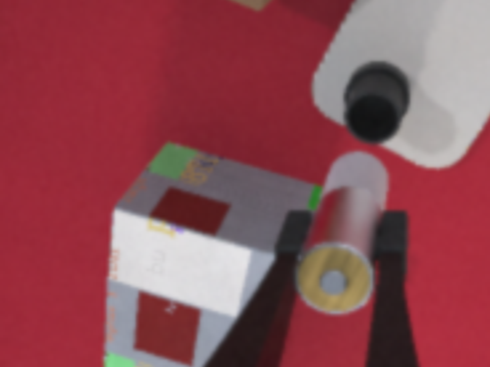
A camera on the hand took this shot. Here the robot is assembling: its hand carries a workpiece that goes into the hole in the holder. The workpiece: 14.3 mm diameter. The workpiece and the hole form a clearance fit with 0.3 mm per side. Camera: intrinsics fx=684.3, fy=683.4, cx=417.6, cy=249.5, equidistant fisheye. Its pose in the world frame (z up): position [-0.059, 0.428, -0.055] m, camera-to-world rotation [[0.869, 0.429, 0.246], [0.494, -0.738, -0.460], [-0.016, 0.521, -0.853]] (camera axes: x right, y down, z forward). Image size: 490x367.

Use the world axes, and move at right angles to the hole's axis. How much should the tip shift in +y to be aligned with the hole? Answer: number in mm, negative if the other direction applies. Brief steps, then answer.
Move right ≈ 0.2 mm, along [0.96, 0.28, 0.00]
Move away from the camera ≈ 0.9 mm, along [0.28, -0.96, 0.00]
y: 0.2 × 0.28 + 0.9 × -0.96 = -0.8 mm
Answer: -0.8
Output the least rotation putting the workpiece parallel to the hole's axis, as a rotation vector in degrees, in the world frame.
[4, 2, 0]
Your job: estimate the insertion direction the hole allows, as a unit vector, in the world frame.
[0.00, 0.00, -1.00]
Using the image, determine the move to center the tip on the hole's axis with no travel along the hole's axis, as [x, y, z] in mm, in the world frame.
[0.4, -0.8, 0.0]
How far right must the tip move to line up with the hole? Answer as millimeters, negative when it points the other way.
0.2
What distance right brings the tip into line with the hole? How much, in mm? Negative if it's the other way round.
0.2
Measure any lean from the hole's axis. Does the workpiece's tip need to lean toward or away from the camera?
It needs to lean toward the camera.
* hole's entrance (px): (372, 117)
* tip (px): (358, 179)
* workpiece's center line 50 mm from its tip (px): (333, 280)
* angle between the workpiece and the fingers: 5 degrees
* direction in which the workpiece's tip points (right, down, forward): [0.01, -0.45, 0.89]
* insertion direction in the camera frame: [0.02, -0.52, 0.85]
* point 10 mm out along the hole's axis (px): (370, 130)
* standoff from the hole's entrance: 45.0 mm
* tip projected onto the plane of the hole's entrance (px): (372, 115)
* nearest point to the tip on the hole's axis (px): (358, 182)
